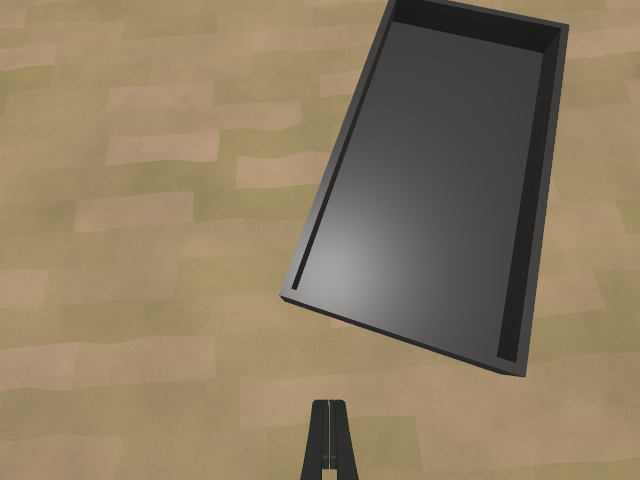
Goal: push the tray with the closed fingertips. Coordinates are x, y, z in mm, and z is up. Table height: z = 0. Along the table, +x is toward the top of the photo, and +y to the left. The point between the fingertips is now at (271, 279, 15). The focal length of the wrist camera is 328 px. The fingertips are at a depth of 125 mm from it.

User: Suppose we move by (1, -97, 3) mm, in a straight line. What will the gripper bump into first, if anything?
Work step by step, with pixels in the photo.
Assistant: Path of the gripper's tip: (329, 404) to (593, 402)
Height above the table: 15 mm to 18 mm
Nothing is in the way.
Answer: Nothing
